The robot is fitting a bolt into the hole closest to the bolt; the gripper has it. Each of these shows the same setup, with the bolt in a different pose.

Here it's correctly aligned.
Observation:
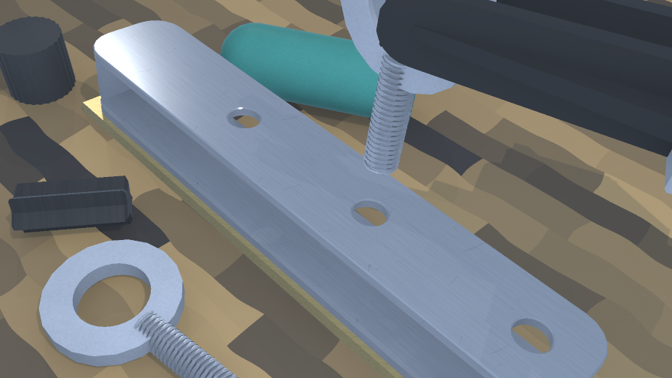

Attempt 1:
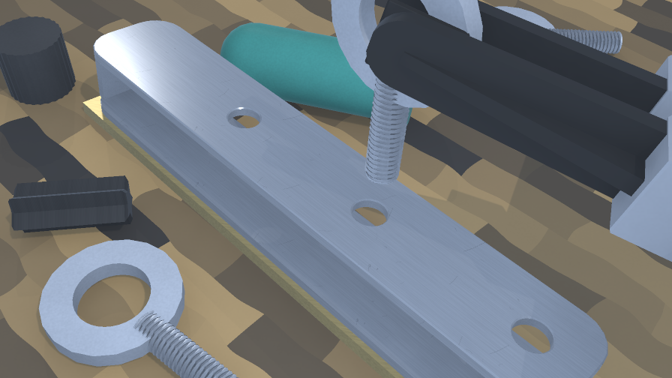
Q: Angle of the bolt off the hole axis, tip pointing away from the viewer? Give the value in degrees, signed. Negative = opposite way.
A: +1.0
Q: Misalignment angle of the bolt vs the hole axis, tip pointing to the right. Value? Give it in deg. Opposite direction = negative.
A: +3.0
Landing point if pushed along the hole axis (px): (375, 203)
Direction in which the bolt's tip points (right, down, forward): [-0.06, 0.73, 0.68]

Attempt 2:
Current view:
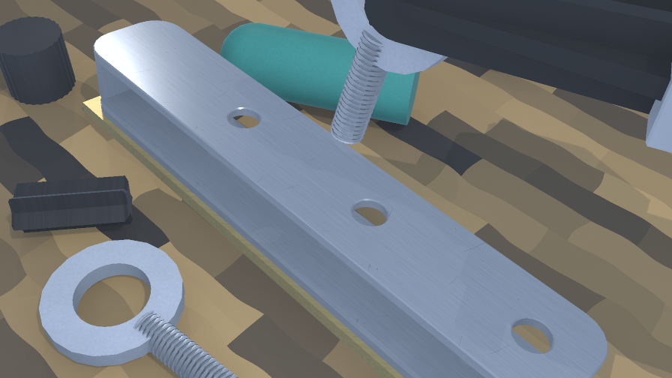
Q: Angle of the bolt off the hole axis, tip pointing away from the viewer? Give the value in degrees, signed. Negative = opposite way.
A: +2.2
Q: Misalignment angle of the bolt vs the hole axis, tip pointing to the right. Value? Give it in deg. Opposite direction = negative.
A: -8.1
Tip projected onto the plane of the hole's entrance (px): (338, 180)
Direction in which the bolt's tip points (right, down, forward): [-0.25, 0.68, 0.69]
